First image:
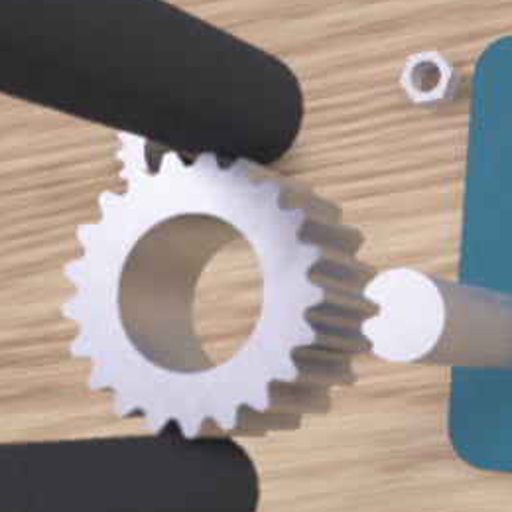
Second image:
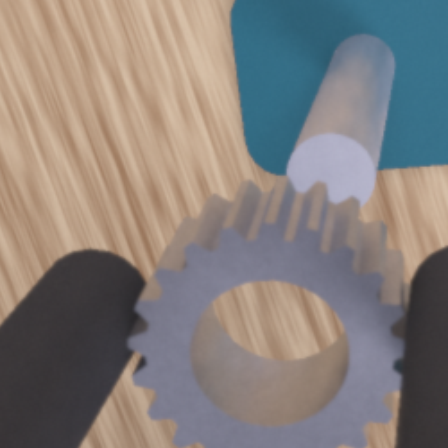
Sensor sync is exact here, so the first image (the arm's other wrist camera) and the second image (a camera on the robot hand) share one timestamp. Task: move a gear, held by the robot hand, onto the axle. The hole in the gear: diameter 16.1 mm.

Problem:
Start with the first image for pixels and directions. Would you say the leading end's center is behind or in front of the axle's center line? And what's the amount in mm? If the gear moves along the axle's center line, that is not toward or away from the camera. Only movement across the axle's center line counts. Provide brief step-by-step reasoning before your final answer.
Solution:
The first image: leading end at [259, 306], axle at [400, 315]
The second image: leading end at [284, 295], axle at [330, 176]
Let g be the gap along the axis, d the offset away from the first image's camera, and s the offset downward in the first image
s ≈ 1.6 mm
In the first image it looks 14.8 mm out along the axis: 0.44 g + 0.9 d - 0.01 s = 14.8
In the second image it looks 14.0 mm out along the axis: 0.37 g - 0.89 d + 0.27 s = 14.0
Solving: g = 35.1 mm, d = -0.7 mm
Answer: In front, 0.7 mm
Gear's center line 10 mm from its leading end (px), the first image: [203, 295]
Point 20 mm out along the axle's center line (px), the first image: [326, 303]
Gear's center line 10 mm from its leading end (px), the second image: [272, 342]
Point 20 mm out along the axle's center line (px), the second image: [314, 233]
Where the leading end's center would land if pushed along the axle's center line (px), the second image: [320, 180]
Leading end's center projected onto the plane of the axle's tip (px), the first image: [403, 327]
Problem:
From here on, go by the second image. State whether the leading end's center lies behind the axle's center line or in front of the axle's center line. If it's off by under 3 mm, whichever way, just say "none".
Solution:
none
